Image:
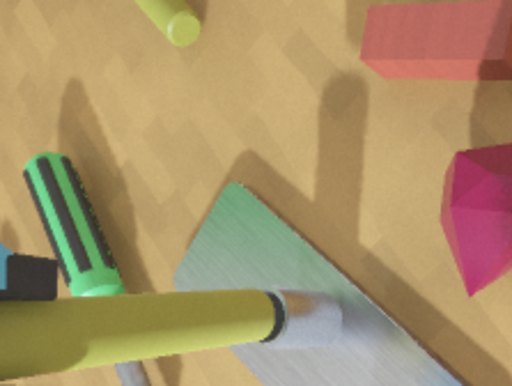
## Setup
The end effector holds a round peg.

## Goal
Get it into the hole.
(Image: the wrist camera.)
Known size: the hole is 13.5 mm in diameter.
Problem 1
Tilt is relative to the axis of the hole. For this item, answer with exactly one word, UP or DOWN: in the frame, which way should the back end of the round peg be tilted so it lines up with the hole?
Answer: UP
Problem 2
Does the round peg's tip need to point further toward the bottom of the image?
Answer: Yes
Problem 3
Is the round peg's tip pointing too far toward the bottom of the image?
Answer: No
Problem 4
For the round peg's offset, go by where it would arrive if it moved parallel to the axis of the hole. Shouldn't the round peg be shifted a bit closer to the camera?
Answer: No
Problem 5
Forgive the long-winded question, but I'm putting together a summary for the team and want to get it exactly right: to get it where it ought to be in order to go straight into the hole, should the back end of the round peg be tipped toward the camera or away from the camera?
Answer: Toward
